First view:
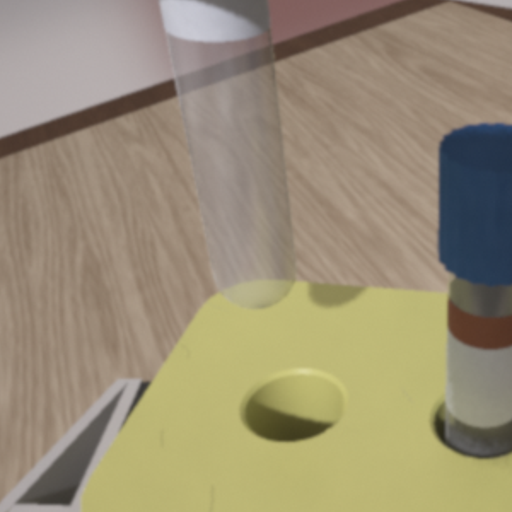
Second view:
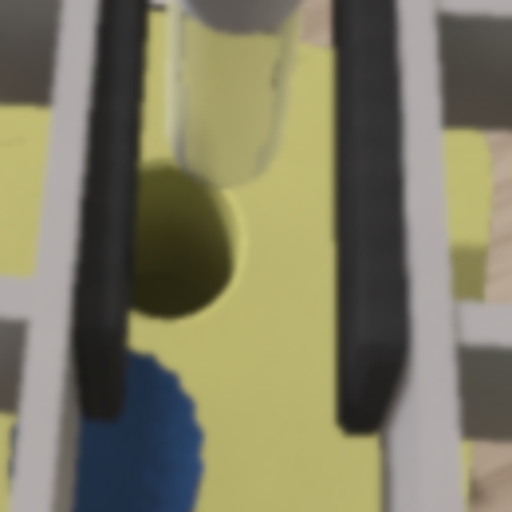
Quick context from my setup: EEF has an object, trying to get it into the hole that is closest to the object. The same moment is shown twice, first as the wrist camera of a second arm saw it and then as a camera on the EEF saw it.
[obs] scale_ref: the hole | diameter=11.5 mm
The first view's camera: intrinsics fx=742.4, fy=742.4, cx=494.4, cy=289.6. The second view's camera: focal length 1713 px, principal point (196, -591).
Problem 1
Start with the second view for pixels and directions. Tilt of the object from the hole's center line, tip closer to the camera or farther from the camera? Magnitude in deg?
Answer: 1 degree farther

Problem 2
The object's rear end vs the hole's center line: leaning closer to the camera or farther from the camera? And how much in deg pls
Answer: 1 degree closer

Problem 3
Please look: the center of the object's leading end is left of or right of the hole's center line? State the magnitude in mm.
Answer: 3.2 mm right

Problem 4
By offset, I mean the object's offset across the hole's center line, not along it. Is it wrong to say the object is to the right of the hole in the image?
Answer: No

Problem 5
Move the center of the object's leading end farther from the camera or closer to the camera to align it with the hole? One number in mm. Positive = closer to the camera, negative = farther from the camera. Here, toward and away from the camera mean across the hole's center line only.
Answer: 3.3

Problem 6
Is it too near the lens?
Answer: No

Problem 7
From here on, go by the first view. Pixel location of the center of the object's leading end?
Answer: (260, 300)

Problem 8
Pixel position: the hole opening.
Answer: (294, 403)

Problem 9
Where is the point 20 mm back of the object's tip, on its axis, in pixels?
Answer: (235, 136)

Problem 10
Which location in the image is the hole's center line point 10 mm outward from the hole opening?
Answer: (285, 337)

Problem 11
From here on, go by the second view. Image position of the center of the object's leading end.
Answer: (223, 143)

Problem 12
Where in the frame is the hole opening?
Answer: (168, 238)

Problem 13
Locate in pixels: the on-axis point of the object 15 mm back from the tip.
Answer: (230, 64)

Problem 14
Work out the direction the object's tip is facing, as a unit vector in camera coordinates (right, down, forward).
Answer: [-0.02, 0.68, 0.74]

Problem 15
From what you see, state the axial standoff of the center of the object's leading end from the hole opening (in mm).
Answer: 12.6

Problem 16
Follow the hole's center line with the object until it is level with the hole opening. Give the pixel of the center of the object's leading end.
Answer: (214, 202)

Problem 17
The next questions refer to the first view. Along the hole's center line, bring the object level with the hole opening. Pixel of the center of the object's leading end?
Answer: (273, 383)

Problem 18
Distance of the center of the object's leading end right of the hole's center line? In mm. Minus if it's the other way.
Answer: -2.1
